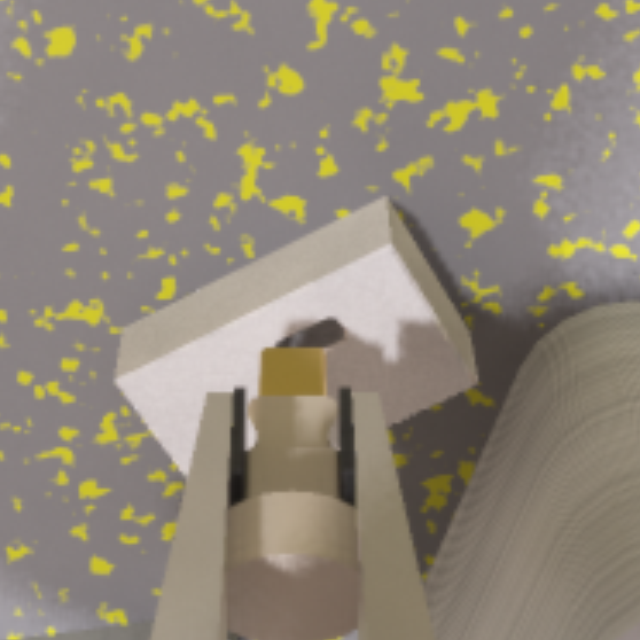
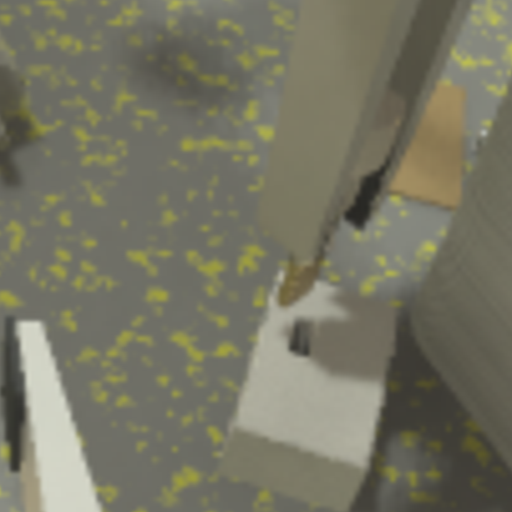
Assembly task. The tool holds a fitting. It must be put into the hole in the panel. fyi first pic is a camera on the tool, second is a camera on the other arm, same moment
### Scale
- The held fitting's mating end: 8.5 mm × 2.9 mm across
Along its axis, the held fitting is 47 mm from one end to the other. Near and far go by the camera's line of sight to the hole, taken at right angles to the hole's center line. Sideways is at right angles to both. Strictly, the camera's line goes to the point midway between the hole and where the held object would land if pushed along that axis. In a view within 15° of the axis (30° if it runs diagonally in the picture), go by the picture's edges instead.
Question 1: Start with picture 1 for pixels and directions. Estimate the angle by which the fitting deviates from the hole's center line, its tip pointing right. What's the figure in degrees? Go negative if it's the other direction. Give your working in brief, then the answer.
Tip at (292, 357)
30 mm back along its center line: (292, 501)
If it were straight, that would be at (292, 500)
The difference has a component of 0.3 px left
At about 8.94 px/mm, that's 0.3 / 8.94 = 0.0 mm
Its tail end leans asin(0.0 / 30) = 0° that way
So: 0
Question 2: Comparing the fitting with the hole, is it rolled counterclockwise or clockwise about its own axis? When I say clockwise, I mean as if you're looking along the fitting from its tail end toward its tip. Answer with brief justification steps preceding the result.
Across its tip, its midline runs from (261, 357) to (324, 357)
Matched to the hole, that would run from (265, 370) to (320, 343)
So it's rolled about 30° clockwise
So: Clockwise
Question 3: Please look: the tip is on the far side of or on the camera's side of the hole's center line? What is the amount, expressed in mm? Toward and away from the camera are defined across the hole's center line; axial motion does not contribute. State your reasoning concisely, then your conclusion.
Picture 1: tip at (292, 357), hole at (310, 342)
Picture 2: tip at (293, 295), hole at (302, 336)
Let g be the gap along the axis, d the offset away from picture 1's camera, and s the offset to the right in picture 1
s ≈ -2.3 mm
In picture 1 it looks 1.8 mm out along the axis: 0.52 g + 0.85 d + 0.01 s = 1.8
In picture 2 it looks 6.3 mm out along the axis: 0.71 g - 0.29 d + 0.64 s = 6.3
Solving: g = 9.5 mm, d = -3.6 mm
So: 3.6 mm to the camera's side
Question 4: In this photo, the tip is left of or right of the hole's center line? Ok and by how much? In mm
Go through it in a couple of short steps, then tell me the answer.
Tip at (292, 357), hole at (310, 342)
Gap along the axis ≈ 9.5 mm
Pushed straight in, it lands at (292, 318)
Its miss has a component of 17.5 px left
Scale that way ≈ 7.52 px/mm
Offset = 17.5 / 7.52 = 2.3 mm
So: 2.3 mm left
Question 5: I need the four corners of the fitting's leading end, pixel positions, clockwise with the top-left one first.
(261, 347), (324, 347), (324, 366), (261, 366)
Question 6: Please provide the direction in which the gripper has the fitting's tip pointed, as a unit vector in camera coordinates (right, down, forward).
[0.00, -0.47, 0.88]
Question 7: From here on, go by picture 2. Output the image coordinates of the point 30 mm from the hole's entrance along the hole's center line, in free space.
(346, 222)
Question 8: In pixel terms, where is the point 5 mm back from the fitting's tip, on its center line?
(300, 277)
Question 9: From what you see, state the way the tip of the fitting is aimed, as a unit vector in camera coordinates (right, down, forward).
[-0.08, 0.73, 0.68]
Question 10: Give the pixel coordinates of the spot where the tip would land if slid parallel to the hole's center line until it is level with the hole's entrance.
(280, 330)
